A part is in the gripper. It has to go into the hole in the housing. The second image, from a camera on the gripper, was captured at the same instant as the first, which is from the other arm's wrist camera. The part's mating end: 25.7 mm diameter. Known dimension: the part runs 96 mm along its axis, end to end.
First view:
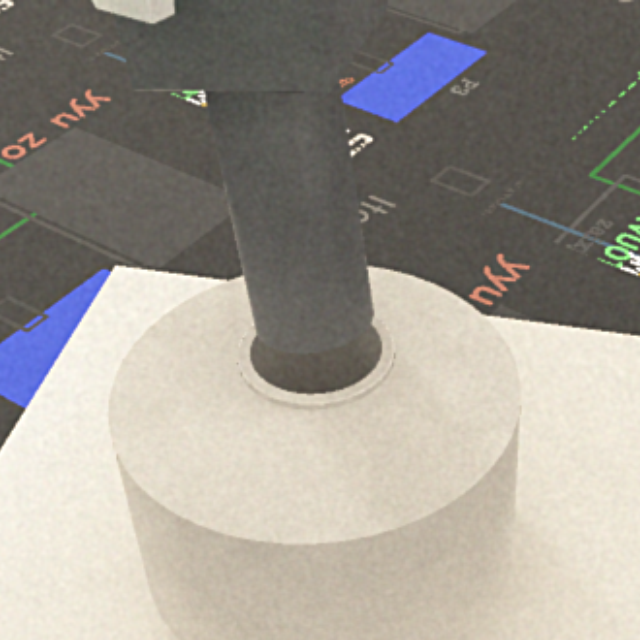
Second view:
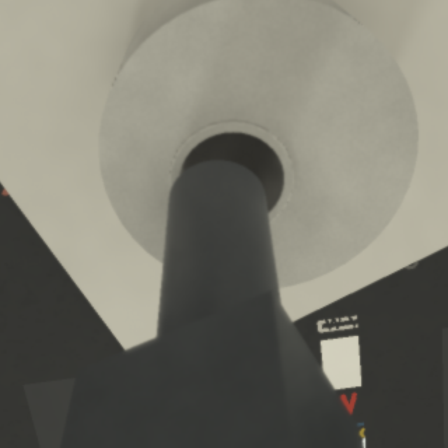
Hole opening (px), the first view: [316, 349]
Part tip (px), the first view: [314, 318]
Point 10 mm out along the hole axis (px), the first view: [312, 312]
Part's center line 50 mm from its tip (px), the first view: [274, 99]
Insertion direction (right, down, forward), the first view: [0.01, 0.69, 0.73]
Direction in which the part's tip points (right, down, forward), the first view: [0.10, 0.76, 0.65]
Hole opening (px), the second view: [232, 181]
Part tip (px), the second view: [217, 201]
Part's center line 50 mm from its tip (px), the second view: [221, 352]
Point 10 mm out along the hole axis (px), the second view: [234, 198]
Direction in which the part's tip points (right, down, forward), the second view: [-0.03, -0.43, 0.90]
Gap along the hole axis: 3.6 mm
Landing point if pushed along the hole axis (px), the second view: [216, 195]
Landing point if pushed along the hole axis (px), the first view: [315, 331]
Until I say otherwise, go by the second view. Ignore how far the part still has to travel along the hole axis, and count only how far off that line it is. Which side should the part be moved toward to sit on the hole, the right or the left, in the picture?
right
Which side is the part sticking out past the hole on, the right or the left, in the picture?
left
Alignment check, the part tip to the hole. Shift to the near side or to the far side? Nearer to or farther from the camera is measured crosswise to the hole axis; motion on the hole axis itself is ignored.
Near side
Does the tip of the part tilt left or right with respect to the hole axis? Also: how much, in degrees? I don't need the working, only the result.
Right, 2°
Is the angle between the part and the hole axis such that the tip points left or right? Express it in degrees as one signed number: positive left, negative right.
-2
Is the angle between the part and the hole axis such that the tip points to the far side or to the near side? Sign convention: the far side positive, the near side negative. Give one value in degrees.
-8
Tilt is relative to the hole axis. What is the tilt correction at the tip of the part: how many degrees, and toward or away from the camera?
8° away from the camera
